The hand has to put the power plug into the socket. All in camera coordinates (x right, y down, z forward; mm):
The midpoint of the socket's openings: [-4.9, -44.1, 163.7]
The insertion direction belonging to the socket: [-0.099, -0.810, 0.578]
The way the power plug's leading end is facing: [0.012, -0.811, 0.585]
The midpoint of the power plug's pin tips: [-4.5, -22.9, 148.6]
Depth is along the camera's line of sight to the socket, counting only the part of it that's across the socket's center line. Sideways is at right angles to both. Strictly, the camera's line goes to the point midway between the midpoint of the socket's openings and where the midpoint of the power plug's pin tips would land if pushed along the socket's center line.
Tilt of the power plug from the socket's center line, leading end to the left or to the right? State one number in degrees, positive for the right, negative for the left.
+6.3

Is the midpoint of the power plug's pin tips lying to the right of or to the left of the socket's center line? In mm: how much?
Left, 2.2 mm

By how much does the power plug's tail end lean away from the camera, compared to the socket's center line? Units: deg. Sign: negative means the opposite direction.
-0.7
